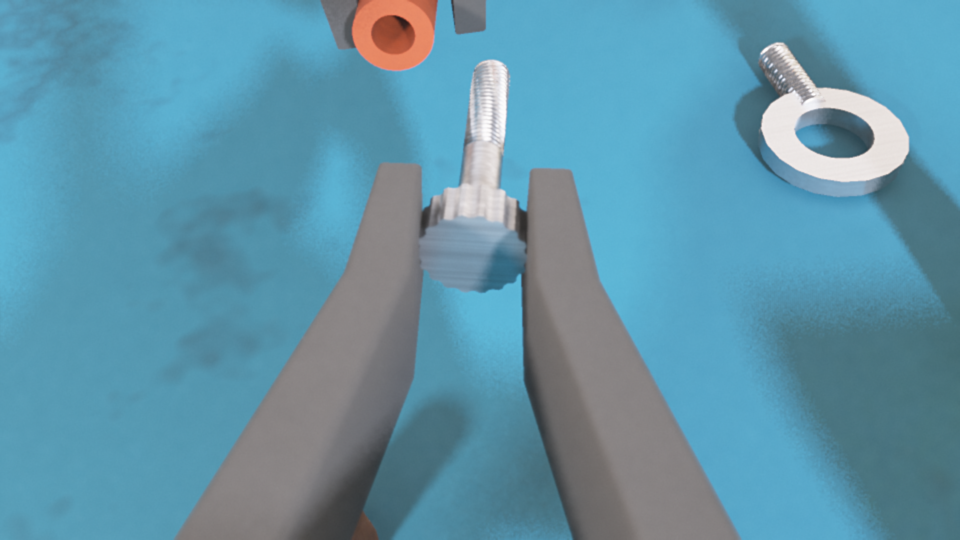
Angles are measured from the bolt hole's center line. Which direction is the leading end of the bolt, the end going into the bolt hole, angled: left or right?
right

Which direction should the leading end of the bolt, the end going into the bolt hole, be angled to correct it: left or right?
left

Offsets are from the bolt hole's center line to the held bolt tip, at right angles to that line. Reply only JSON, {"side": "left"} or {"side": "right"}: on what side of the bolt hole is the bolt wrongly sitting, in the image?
{"side": "right"}

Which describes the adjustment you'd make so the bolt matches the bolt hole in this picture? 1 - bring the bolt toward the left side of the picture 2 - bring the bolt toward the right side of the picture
1

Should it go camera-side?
Yes.

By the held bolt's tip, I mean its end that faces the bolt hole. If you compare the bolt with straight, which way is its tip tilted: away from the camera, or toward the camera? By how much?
Toward the camera, 3.5 degrees
